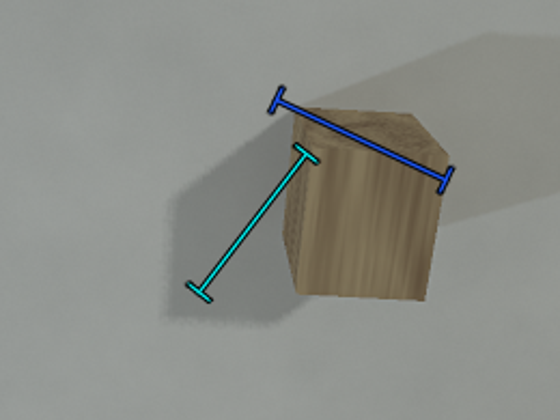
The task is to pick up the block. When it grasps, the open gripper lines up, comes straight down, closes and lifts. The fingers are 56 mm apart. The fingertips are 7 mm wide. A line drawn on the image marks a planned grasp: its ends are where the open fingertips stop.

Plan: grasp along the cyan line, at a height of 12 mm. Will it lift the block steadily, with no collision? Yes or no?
No
